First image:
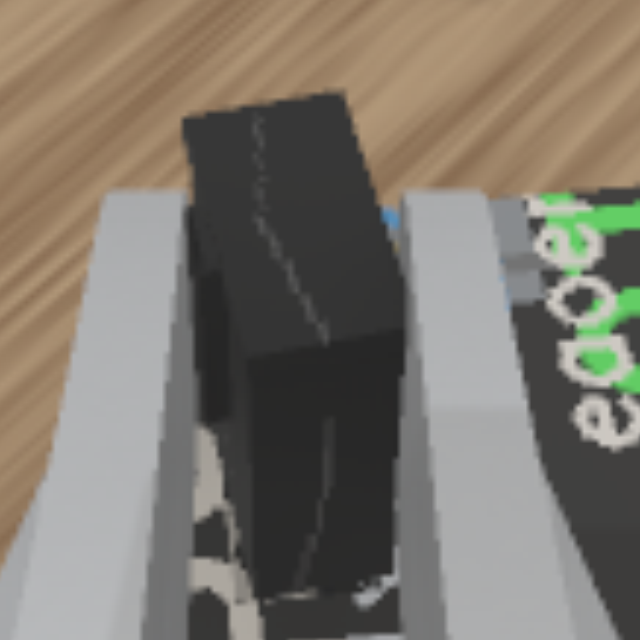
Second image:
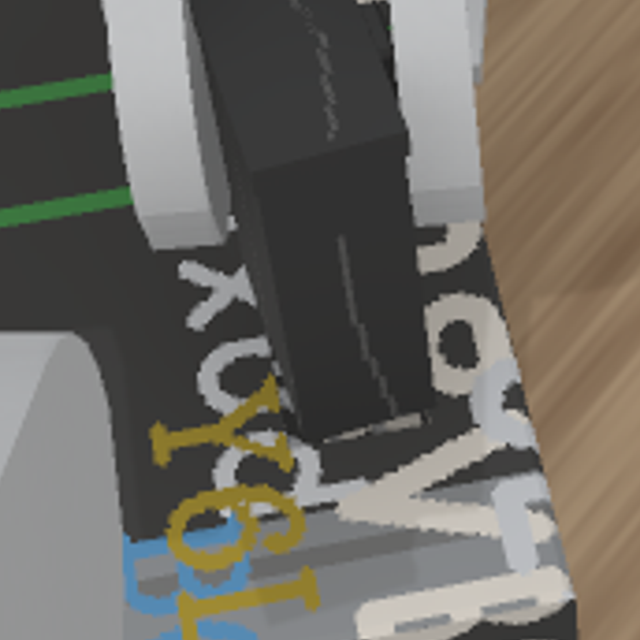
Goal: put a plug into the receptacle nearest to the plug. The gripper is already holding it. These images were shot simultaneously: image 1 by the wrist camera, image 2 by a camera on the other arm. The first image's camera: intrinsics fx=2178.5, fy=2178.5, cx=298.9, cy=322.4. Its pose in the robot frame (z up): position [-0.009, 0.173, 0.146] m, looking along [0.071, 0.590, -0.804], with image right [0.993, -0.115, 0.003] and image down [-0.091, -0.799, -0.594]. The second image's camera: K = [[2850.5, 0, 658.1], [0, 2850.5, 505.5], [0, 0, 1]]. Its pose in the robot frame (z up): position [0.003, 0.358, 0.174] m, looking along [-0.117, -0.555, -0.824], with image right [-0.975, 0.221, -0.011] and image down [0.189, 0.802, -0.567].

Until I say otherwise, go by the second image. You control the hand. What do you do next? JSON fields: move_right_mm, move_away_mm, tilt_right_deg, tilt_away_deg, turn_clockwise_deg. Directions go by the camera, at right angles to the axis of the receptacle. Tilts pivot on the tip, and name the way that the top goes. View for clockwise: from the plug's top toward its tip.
{"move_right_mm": 0.0, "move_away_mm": 0.0, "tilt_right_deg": 0, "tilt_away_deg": 0, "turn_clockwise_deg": 7}
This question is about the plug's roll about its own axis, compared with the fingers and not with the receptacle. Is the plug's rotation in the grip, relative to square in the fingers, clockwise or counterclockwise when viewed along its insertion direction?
Counterclockwise
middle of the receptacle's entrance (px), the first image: [295, 488]
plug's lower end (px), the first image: [295, 487]
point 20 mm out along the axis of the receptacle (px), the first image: [296, 294]
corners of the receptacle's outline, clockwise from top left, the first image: [212, 394], [350, 381], [383, 589], [236, 604]
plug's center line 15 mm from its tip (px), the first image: [295, 346]
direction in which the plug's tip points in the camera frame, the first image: [0.00, 0.59, 0.80]
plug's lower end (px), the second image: [339, 339]
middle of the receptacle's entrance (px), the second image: [339, 340]
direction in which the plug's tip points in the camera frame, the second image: [0.01, 0.57, 0.82]
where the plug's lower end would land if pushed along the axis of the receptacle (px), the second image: [339, 340]
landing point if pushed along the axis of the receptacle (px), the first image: [295, 489]
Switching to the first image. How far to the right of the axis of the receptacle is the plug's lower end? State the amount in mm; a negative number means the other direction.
0.0
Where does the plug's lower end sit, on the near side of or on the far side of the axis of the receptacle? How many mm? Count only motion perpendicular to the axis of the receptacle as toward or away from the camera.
0.0 mm
